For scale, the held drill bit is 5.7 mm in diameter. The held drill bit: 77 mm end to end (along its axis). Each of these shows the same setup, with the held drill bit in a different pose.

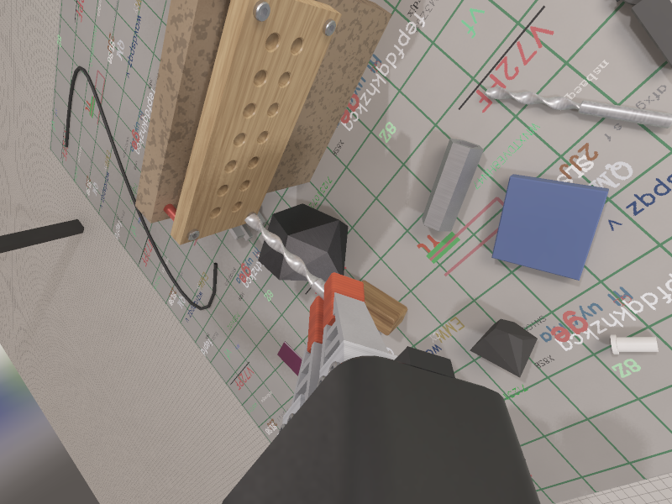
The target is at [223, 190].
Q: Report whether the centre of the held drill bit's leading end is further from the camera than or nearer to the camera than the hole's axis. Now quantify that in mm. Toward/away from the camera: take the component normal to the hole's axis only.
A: 0.0 mm
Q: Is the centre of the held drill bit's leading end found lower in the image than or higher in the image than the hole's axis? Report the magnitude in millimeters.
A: 0.0 mm
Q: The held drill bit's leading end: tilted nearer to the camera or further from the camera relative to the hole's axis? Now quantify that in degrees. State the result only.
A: 0°
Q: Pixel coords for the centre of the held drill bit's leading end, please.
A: [249, 217]
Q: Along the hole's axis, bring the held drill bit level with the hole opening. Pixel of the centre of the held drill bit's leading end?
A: [223, 190]

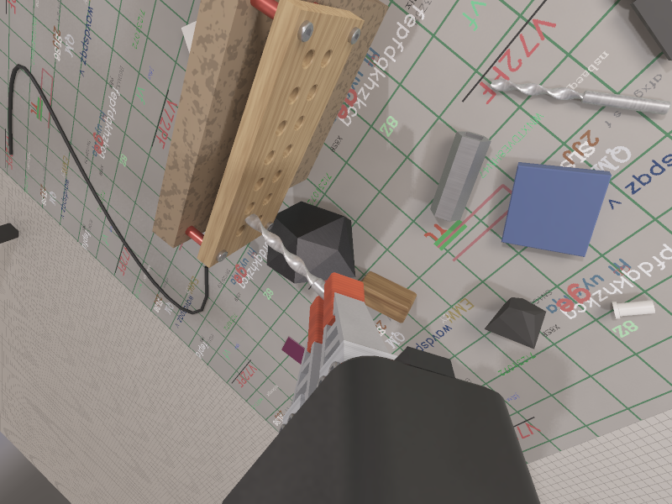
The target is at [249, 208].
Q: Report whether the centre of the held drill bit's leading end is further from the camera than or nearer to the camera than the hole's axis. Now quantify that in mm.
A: 0.5 mm further
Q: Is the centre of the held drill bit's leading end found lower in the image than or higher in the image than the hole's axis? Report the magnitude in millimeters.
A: 3.1 mm lower
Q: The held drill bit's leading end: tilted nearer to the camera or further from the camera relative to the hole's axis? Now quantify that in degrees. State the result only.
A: 7° further
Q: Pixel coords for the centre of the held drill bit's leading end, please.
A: [249, 217]
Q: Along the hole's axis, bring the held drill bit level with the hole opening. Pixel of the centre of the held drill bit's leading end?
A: [245, 214]

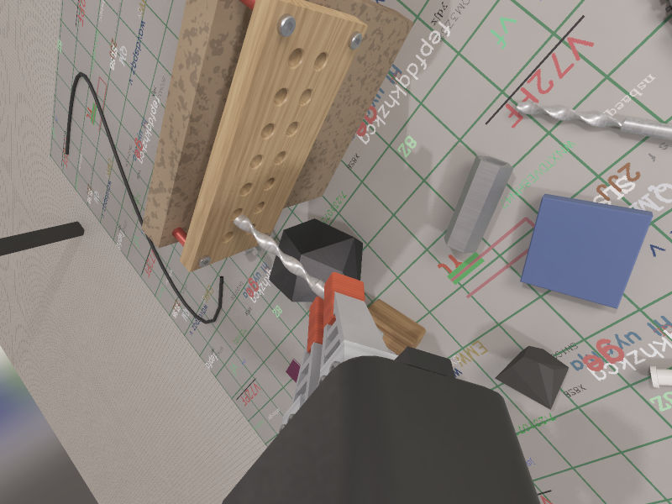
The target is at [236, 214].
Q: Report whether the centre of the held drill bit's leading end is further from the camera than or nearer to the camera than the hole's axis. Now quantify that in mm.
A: 1.6 mm nearer
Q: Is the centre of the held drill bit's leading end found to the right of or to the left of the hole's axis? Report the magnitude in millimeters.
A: 0.7 mm left
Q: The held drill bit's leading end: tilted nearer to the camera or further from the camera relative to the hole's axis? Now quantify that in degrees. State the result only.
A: 11° nearer
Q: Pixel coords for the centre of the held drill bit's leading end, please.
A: [238, 218]
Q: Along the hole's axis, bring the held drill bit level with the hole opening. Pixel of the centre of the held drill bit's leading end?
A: [234, 214]

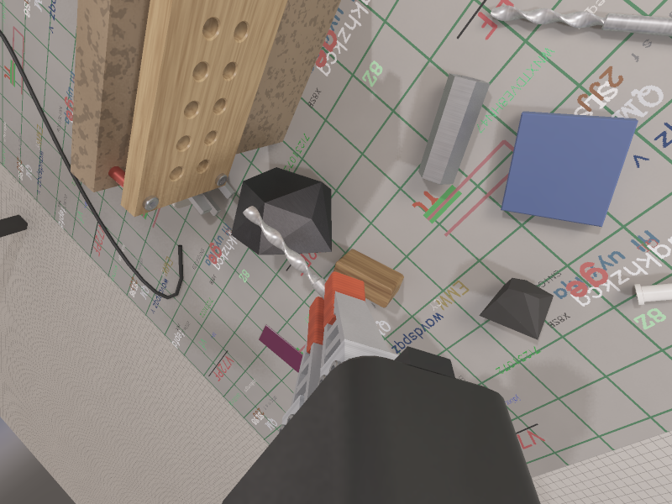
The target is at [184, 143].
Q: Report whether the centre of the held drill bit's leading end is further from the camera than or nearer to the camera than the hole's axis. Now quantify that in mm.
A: 29.2 mm further
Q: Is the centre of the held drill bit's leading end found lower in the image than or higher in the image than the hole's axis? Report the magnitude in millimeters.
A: 4.0 mm lower
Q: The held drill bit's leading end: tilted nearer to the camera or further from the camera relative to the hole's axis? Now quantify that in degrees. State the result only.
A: 3° nearer
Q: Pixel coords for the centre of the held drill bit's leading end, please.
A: [248, 209]
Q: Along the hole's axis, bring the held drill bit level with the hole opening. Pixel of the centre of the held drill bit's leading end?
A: [210, 178]

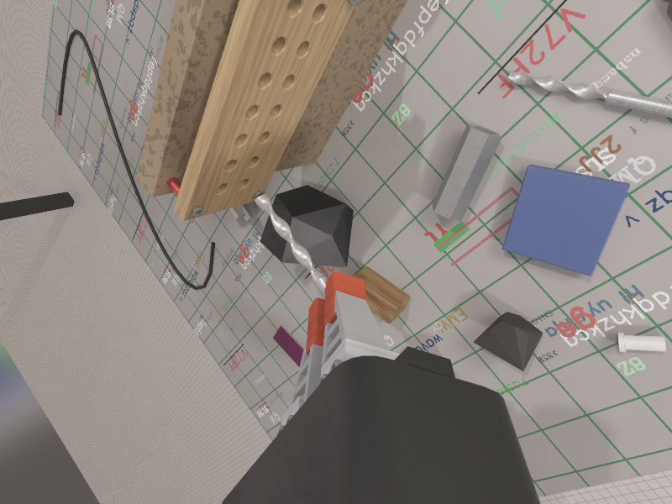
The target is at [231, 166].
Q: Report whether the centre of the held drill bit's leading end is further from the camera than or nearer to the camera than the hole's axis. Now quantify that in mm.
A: 0.1 mm nearer
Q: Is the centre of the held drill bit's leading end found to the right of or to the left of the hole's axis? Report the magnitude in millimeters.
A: 0.1 mm left
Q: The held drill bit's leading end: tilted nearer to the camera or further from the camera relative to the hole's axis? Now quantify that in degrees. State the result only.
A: 7° nearer
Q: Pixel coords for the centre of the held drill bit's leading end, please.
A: [260, 197]
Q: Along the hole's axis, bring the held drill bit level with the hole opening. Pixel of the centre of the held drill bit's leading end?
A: [230, 166]

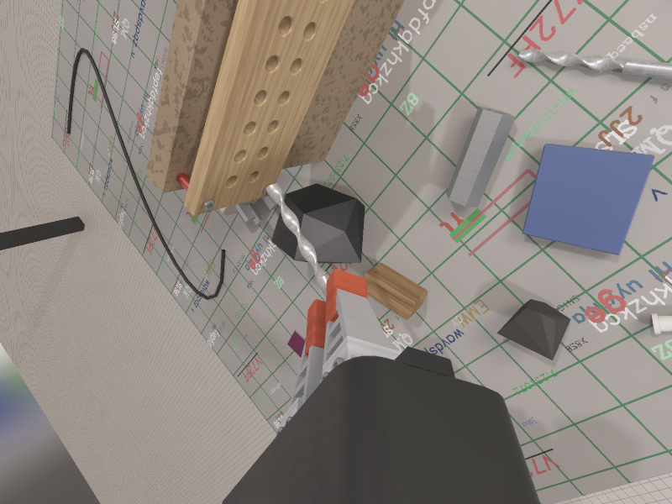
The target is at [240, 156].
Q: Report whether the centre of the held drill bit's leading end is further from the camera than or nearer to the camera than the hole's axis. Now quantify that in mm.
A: 0.0 mm
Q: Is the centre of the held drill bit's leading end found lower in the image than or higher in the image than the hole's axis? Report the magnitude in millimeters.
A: 0.0 mm
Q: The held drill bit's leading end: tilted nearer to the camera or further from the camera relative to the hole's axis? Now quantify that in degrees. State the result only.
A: 13° nearer
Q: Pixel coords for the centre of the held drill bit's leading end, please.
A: [271, 185]
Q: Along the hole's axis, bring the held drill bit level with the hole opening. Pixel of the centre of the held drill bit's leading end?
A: [240, 156]

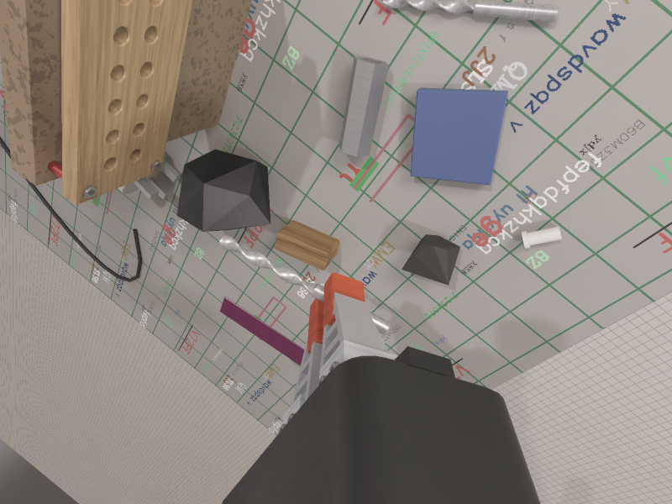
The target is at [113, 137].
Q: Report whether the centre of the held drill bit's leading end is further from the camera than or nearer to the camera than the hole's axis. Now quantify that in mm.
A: 4.7 mm further
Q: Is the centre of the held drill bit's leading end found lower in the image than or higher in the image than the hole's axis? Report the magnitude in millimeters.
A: 8.8 mm lower
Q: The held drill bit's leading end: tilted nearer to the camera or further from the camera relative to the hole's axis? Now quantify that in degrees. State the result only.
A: 4° nearer
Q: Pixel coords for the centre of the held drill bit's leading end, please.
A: [221, 239]
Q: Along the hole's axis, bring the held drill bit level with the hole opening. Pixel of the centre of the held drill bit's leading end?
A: [106, 158]

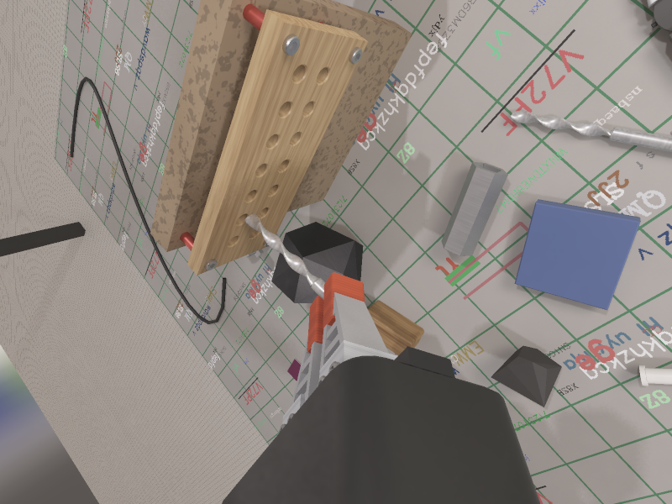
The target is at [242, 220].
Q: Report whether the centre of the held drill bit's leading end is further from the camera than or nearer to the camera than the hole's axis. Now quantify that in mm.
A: 0.7 mm further
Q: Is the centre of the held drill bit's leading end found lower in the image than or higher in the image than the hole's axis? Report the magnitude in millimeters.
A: 3.2 mm higher
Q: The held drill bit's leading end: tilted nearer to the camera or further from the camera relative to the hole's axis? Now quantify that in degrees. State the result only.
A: 0°
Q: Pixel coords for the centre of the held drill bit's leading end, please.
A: [249, 217]
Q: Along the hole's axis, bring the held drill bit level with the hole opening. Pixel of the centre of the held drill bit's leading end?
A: [248, 215]
